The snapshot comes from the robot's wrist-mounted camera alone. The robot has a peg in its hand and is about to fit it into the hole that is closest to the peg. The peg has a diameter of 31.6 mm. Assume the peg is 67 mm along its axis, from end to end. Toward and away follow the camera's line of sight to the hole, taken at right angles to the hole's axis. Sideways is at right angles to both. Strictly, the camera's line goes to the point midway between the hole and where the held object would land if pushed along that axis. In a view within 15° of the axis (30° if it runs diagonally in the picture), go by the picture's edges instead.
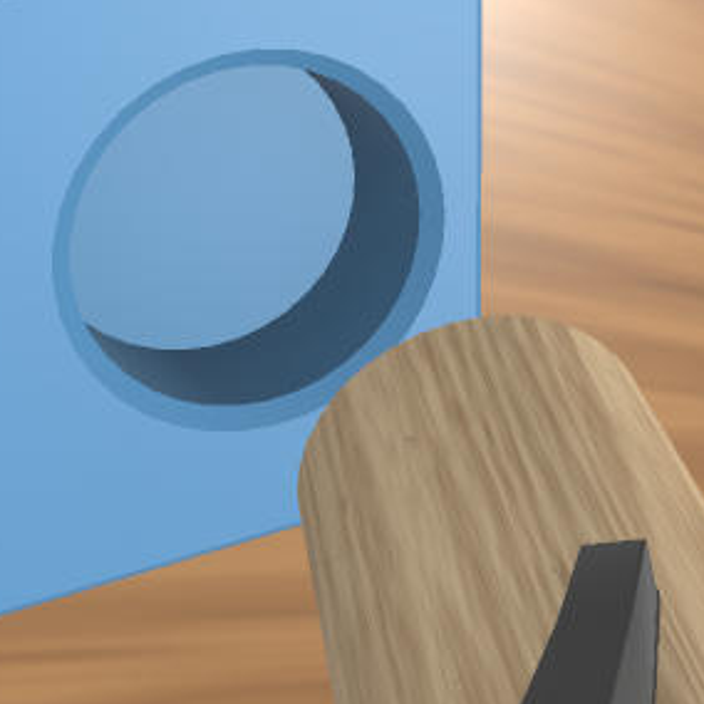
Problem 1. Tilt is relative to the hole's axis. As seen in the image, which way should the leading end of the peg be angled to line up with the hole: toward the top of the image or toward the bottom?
bottom
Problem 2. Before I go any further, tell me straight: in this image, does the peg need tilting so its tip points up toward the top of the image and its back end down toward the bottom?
No
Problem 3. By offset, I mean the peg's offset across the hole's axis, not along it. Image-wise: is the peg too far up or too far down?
Too far down
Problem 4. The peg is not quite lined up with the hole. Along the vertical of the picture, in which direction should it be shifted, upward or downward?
Upward
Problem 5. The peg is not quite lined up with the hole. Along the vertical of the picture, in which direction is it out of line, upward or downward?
Downward
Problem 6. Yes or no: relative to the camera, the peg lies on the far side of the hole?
Yes
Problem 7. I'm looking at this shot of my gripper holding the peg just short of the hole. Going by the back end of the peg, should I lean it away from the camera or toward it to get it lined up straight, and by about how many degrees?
Away from the camera, 5°
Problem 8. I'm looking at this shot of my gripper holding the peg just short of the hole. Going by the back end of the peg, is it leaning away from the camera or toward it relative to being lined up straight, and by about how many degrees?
Toward the camera, 5°
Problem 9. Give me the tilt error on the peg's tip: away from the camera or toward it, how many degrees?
Away from the camera, 5°
